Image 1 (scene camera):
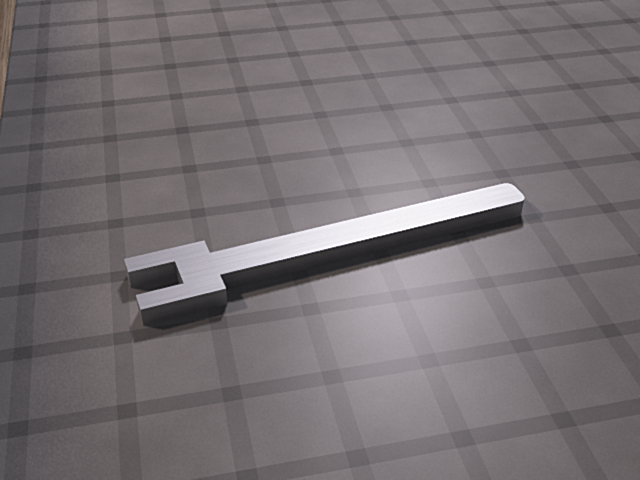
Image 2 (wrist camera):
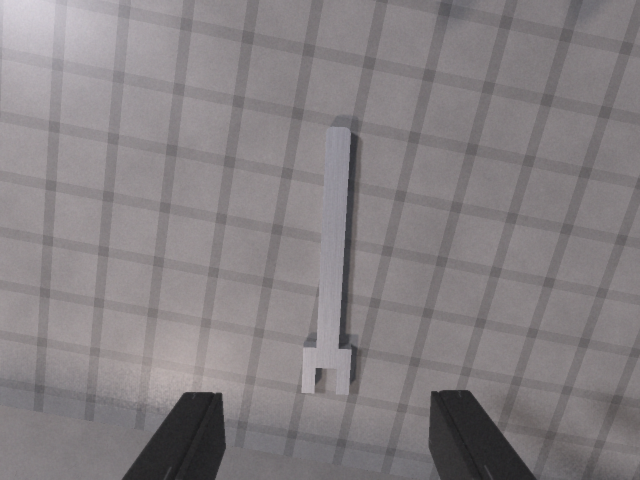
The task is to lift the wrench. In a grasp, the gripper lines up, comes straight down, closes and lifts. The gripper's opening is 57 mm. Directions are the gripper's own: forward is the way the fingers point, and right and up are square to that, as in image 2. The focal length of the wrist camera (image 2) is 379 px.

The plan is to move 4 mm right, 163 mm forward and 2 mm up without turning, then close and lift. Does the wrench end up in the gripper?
Yes.

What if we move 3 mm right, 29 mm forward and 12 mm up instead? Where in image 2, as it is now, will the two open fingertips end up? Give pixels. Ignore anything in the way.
(251, 335) and (415, 333)

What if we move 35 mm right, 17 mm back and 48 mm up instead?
(355, 270) and (627, 267)

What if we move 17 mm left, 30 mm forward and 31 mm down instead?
(203, 441) and (356, 440)
